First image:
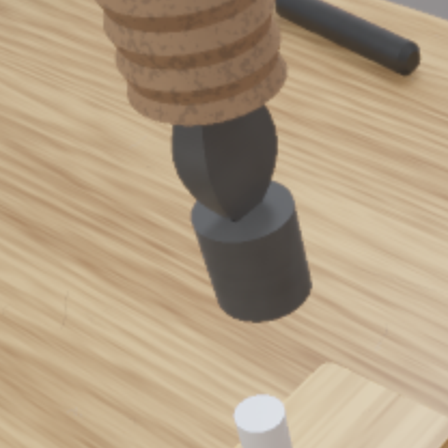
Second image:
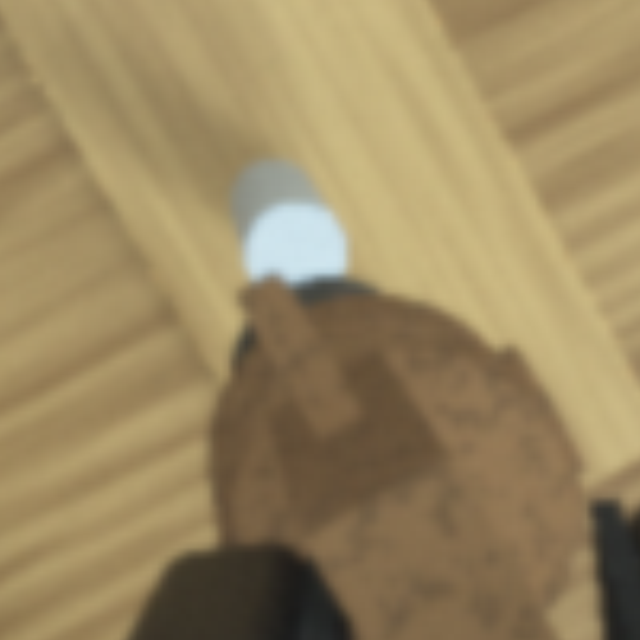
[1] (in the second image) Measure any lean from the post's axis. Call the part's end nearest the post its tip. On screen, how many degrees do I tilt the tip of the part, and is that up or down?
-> 3.0°, up
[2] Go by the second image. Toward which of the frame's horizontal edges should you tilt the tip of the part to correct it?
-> Toward the top edge
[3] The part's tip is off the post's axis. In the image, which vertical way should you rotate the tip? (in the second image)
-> Up
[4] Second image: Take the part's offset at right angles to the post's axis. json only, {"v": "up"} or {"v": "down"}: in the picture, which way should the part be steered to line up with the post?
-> {"v": "up"}
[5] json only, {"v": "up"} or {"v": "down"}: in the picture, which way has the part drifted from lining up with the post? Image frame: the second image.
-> {"v": "down"}
